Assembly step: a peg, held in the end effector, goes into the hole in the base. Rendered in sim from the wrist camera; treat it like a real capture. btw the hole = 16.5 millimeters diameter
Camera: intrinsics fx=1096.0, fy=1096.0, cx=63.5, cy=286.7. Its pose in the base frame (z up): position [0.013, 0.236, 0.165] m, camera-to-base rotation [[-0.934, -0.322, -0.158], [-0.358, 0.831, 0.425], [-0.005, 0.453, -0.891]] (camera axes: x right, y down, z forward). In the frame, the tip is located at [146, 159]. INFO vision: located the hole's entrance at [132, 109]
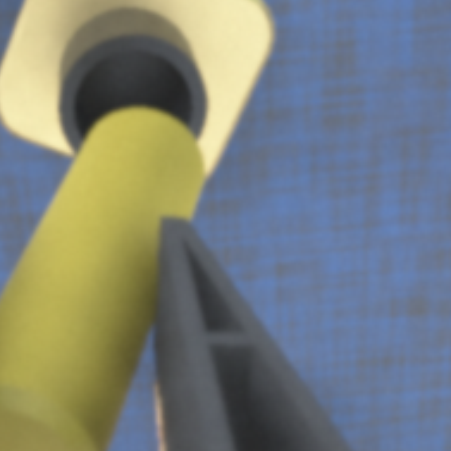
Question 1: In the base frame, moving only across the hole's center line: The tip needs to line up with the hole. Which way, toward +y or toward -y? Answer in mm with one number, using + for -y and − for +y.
1.8
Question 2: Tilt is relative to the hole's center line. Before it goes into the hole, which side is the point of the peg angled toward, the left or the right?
It's angled toward the right.
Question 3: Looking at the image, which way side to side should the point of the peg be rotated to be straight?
Left
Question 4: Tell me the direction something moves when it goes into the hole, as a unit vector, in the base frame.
[0.00, 0.00, -1.00]
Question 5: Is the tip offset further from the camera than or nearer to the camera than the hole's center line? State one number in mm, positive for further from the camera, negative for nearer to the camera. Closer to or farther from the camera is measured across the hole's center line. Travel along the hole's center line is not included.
2.5
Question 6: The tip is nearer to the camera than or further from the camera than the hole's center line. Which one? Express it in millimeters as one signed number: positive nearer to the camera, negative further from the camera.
-2.5
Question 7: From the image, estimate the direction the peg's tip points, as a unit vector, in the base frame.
[-0.20, -0.24, -0.95]
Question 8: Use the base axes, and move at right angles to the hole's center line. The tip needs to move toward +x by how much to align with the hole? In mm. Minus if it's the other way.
1.8
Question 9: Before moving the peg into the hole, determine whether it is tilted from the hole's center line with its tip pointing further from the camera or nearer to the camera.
nearer
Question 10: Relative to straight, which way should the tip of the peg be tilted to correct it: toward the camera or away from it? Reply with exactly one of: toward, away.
away
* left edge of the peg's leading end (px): [97, 161]
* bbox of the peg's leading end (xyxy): [97, 114, 196, 203]
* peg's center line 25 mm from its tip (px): [96, 269]
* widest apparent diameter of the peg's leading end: 101 px
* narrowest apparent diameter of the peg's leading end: 86 px
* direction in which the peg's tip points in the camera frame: [0.27, -0.57, 0.77]
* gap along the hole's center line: 13.5 mm
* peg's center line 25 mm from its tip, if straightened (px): [160, 241]
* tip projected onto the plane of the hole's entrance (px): [140, 125]
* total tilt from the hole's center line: 18°
